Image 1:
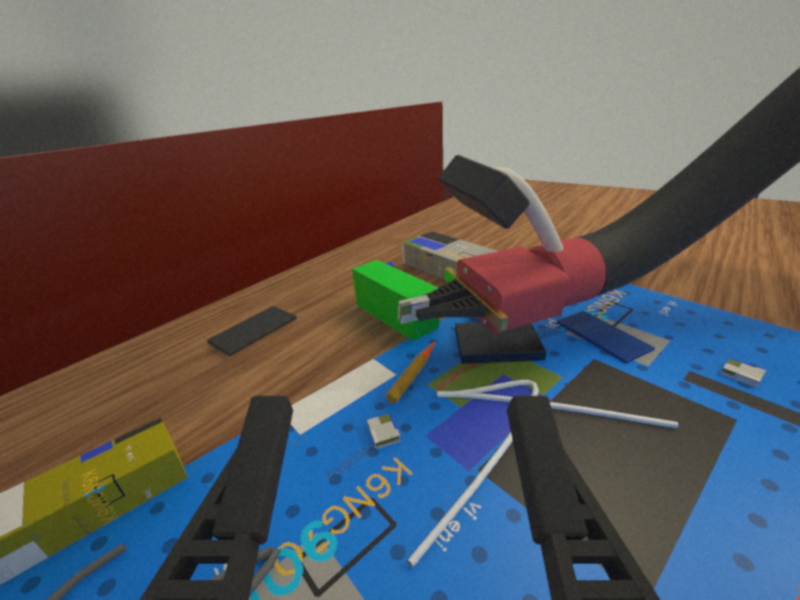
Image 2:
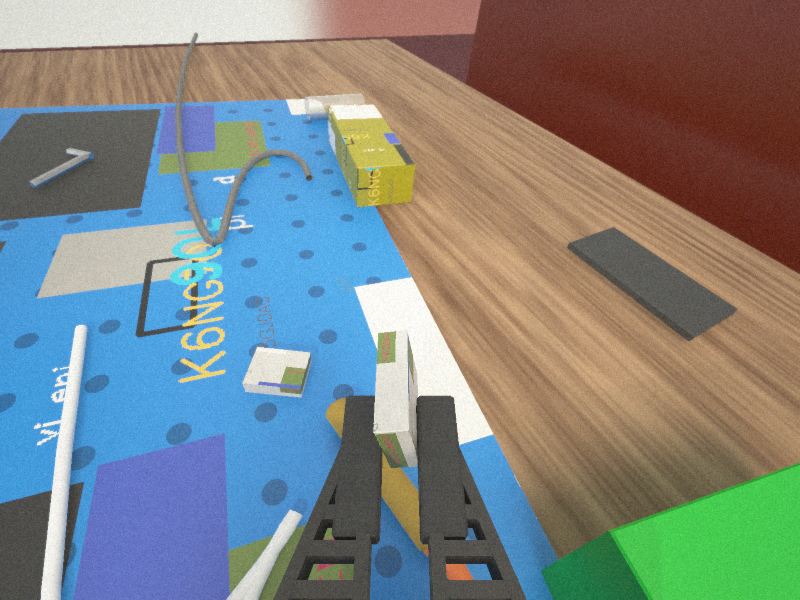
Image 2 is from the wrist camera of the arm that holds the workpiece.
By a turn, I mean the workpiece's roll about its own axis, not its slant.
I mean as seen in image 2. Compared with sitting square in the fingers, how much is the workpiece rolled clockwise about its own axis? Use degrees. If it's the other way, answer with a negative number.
-9
